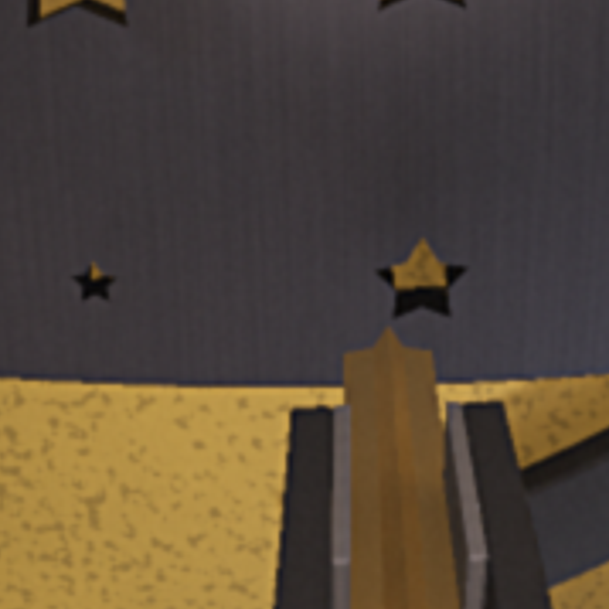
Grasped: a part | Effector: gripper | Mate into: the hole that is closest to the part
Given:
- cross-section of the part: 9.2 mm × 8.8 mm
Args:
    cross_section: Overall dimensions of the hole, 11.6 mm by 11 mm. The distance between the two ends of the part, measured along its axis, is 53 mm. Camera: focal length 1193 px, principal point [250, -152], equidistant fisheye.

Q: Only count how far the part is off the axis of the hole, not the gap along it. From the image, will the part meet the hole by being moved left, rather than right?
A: No
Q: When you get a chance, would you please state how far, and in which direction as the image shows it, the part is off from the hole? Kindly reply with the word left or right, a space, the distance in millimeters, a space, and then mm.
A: left 4.8 mm
